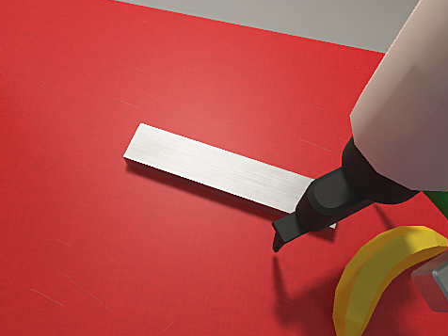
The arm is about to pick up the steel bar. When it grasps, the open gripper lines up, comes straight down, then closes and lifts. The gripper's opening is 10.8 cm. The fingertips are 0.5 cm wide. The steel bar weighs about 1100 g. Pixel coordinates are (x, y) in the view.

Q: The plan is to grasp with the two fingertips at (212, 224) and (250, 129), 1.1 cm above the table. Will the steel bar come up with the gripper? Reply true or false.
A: true
